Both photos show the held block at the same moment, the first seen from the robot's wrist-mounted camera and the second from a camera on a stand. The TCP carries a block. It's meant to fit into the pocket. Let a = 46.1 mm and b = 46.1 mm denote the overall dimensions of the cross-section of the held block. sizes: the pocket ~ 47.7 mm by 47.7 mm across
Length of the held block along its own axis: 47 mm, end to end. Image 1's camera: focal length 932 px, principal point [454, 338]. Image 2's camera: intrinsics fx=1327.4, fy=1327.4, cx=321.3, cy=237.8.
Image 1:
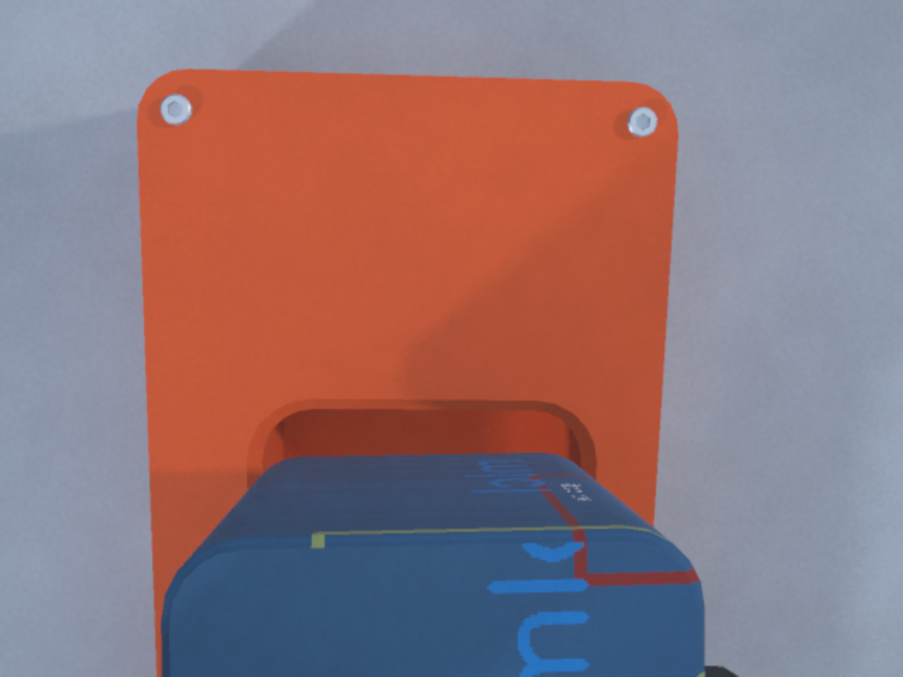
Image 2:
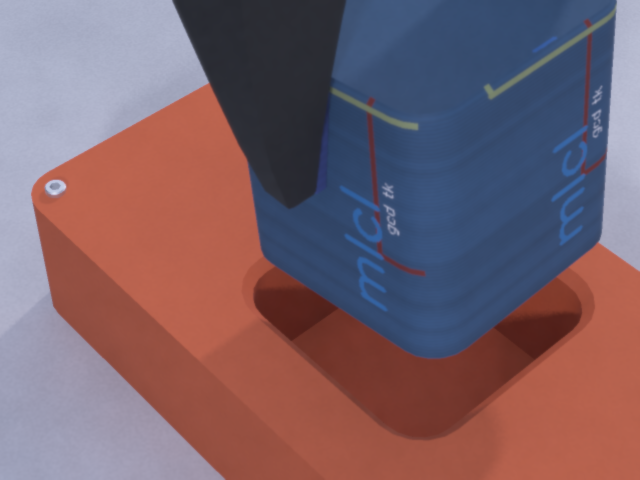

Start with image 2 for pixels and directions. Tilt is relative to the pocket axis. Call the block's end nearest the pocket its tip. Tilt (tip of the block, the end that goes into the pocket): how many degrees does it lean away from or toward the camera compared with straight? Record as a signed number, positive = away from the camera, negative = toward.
-6°

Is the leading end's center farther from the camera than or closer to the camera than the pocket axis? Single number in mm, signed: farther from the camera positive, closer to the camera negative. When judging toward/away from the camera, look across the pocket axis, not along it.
-1.0

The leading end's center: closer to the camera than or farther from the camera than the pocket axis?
Closer

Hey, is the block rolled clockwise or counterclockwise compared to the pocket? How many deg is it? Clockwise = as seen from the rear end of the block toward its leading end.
Counterclockwise, 1°

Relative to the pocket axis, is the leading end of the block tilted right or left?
Right
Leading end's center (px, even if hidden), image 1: [423, 624]
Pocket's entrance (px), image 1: [421, 566]
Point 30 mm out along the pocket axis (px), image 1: [427, 671]
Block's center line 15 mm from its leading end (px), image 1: [427, 665]
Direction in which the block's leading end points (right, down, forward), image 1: [-0.06, -0.02, 1.00]
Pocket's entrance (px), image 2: [417, 293]
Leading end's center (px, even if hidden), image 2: [429, 240]
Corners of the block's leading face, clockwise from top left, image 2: [252, 249], [423, 135], [610, 231], [436, 370]
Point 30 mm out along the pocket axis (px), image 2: [430, 176]
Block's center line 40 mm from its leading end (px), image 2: [420, 45]
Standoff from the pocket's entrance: 15.5 mm
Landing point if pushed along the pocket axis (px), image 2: [423, 298]
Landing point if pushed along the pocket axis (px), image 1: [421, 575]
